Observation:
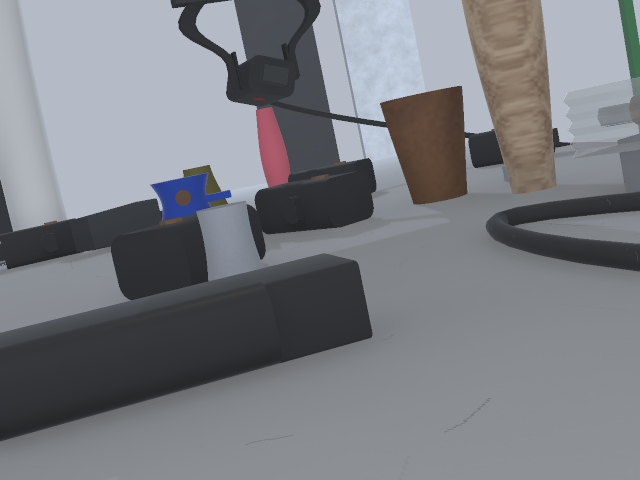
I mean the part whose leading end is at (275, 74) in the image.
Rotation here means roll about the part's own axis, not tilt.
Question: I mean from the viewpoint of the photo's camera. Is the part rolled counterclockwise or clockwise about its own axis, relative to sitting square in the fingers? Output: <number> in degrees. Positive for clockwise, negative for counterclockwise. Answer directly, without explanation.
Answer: 20
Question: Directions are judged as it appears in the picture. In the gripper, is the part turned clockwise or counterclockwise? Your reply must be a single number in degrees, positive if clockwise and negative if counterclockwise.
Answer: 20
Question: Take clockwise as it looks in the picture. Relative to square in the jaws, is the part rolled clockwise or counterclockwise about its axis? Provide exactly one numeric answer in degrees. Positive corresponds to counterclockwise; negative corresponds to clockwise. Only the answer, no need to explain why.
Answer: -20
